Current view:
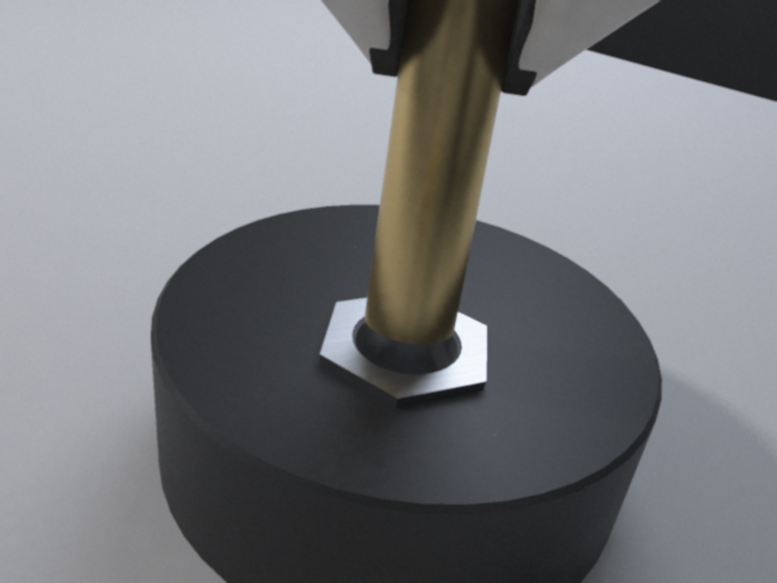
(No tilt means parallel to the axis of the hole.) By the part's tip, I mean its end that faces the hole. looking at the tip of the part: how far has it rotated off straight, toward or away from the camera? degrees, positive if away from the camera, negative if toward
-8°

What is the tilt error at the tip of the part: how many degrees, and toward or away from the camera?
8° toward the camera

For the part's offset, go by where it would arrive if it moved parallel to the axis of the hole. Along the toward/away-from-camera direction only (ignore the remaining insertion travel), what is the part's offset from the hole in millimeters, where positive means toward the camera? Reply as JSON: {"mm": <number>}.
{"mm": 1}

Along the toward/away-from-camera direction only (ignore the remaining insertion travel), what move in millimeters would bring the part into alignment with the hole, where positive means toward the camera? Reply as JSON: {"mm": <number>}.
{"mm": -1}

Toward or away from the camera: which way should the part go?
Away from the camera
